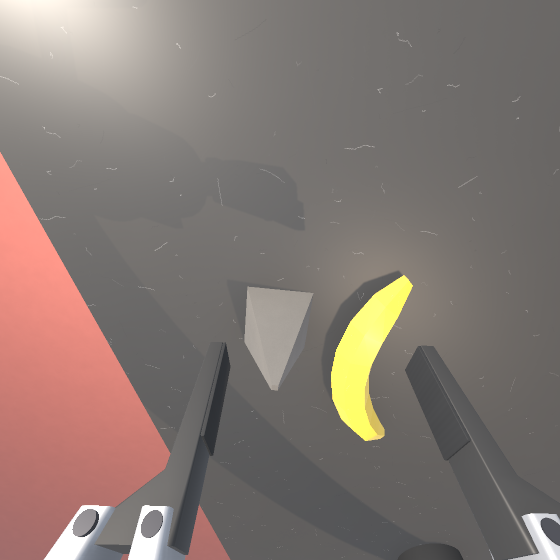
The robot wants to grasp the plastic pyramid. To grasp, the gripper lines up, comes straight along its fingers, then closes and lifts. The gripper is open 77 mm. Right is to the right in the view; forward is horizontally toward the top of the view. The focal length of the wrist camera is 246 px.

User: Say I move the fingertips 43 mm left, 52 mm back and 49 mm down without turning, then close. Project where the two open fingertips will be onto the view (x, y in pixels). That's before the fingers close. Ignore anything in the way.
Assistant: (185, 369) and (297, 371)

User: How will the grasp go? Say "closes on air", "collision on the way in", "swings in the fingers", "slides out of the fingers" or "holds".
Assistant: holds
